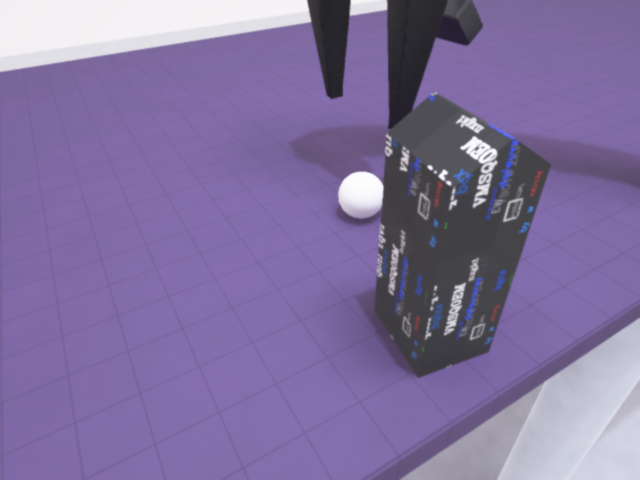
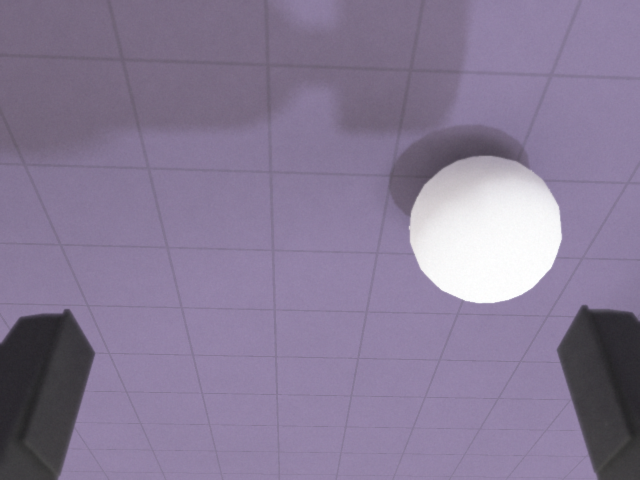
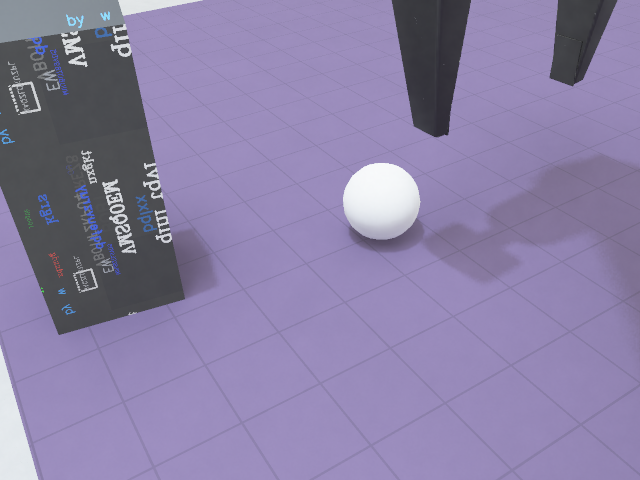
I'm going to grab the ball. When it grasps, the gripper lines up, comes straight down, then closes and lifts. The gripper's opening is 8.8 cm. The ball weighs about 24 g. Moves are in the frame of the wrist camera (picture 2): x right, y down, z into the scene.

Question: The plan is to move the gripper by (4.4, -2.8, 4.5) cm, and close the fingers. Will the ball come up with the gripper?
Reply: No.

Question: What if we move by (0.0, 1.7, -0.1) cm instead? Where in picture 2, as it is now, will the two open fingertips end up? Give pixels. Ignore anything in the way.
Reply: (81, 425) and (570, 422)

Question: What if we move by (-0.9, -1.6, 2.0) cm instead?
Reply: (80, 240) and (488, 237)
